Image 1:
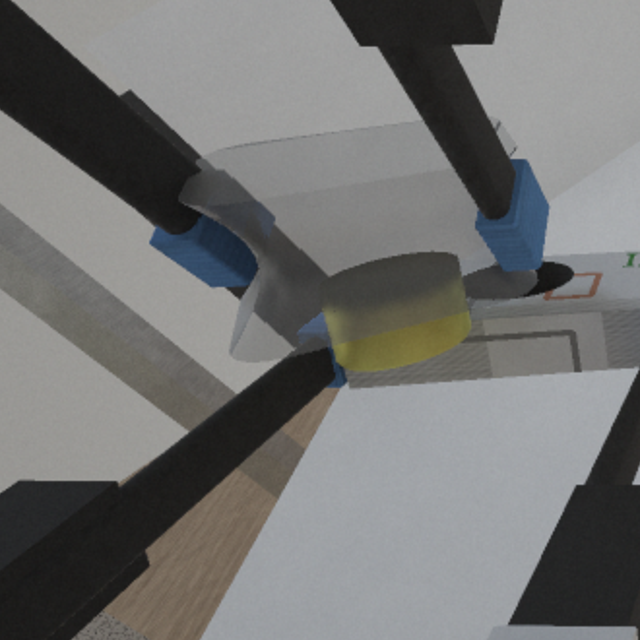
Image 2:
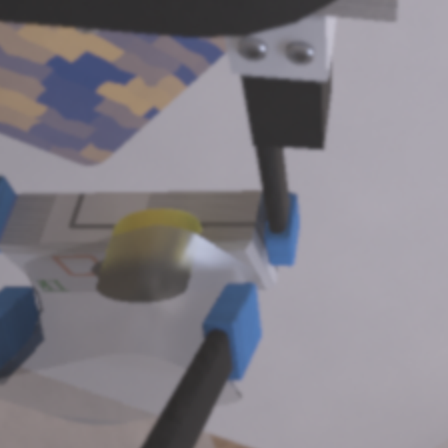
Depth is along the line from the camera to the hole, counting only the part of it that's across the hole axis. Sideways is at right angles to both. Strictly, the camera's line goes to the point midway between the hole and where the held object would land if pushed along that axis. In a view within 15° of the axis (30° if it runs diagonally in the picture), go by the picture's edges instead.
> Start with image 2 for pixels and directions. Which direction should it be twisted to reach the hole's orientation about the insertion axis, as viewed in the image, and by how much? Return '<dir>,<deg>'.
clockwise,25
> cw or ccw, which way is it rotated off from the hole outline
ccw
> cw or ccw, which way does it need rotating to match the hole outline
cw
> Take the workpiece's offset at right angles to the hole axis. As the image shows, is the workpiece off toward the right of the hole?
Yes
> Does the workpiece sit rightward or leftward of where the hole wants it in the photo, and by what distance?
Rightward, 0.9 mm
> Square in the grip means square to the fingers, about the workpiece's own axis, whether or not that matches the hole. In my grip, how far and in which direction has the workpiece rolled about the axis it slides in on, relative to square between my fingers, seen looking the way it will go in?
25° counterclockwise
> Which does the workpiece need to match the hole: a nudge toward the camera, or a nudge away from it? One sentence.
It needs a nudge away from the camera.
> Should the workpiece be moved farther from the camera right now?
Yes
